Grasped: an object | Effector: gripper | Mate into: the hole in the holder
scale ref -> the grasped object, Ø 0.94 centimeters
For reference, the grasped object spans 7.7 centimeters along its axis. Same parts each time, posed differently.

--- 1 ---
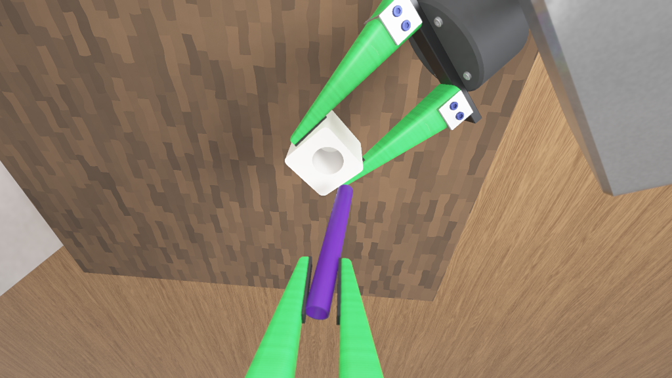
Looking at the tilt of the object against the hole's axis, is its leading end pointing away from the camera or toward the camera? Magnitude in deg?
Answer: Toward, 0.8°
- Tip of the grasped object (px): (345, 190)
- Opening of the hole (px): (327, 161)

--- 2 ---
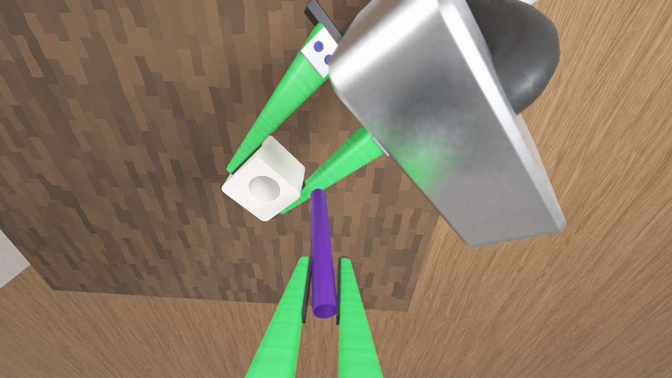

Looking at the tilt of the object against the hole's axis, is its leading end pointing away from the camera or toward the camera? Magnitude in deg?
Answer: Away, 4.2°
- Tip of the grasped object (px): (318, 194)
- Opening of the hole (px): (264, 189)

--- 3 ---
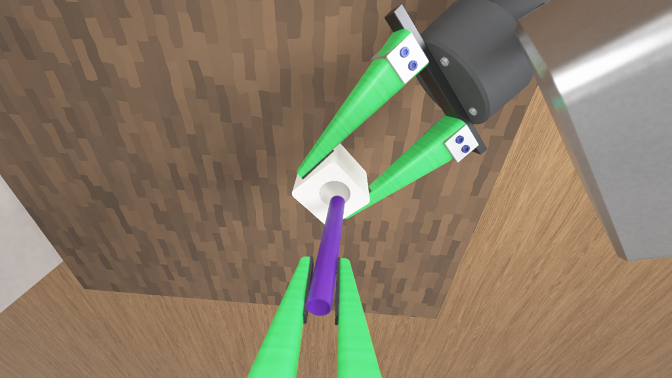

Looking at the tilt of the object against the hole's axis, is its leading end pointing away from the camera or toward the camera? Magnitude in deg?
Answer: Away, 7.5°
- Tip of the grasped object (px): (337, 202)
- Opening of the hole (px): (334, 194)

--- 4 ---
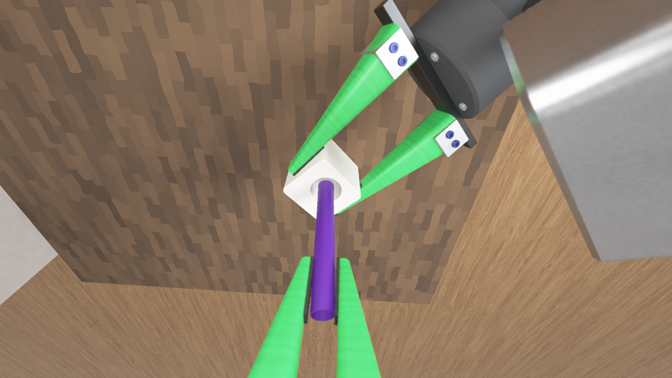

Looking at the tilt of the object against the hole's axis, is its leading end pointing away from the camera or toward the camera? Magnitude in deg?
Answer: Toward, 1.8°
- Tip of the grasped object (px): (326, 186)
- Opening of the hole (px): (326, 190)

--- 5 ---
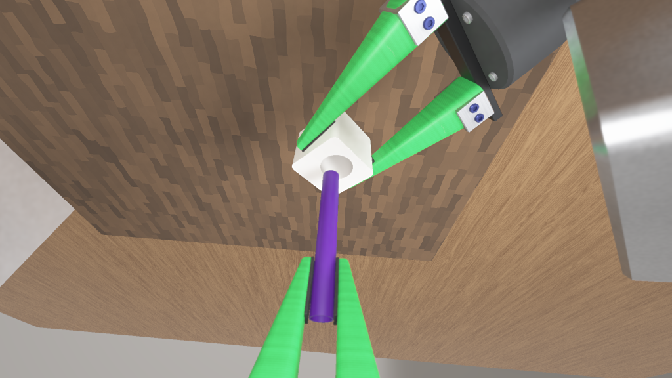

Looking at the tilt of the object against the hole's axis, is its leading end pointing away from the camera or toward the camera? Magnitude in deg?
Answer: 0.0°
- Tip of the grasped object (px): (331, 175)
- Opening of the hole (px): (336, 167)

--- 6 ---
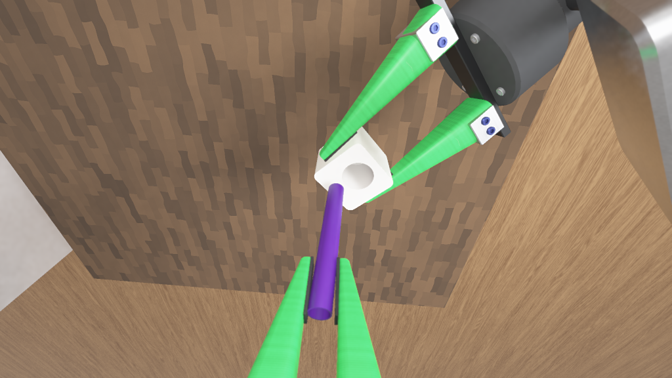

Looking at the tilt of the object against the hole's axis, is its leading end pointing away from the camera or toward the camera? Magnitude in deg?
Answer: Toward, 1.0°
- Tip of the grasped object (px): (336, 189)
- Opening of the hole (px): (357, 176)
